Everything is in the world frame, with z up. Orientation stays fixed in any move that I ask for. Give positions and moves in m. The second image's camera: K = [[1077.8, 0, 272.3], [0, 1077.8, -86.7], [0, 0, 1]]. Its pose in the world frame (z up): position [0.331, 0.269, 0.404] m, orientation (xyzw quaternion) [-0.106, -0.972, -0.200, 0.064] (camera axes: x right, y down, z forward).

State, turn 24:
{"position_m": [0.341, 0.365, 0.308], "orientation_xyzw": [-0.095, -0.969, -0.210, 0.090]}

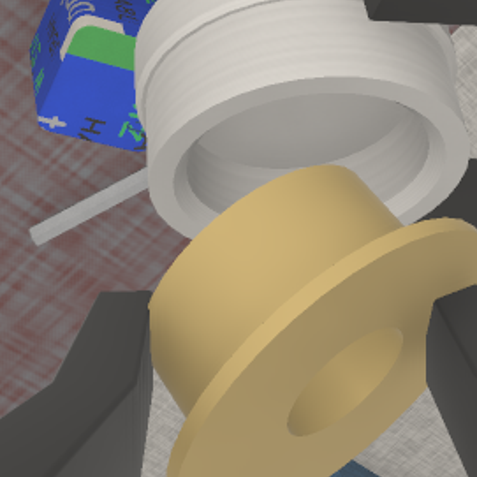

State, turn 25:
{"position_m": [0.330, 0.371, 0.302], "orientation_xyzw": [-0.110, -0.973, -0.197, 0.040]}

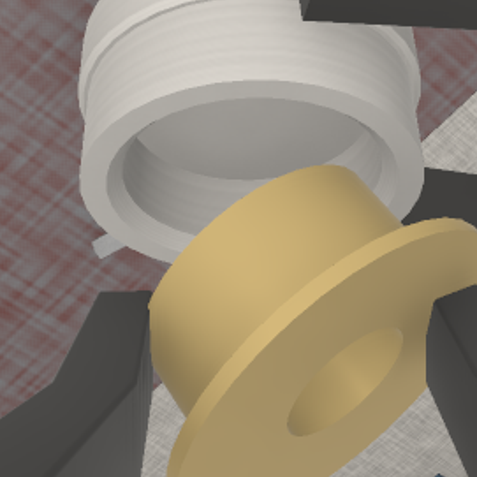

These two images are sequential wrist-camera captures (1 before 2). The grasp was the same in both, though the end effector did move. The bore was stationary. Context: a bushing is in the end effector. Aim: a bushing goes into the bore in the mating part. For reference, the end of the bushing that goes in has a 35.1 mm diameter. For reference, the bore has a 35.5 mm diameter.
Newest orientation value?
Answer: [-0.110, -0.973, -0.197, 0.040]
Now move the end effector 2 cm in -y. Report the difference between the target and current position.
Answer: [0.000, -0.020, 0.000]
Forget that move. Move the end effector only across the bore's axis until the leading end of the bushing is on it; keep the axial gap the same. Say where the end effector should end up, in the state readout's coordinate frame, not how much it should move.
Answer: [0.330, 0.369, 0.303]
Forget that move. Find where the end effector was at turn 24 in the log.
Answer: [0.341, 0.365, 0.308]
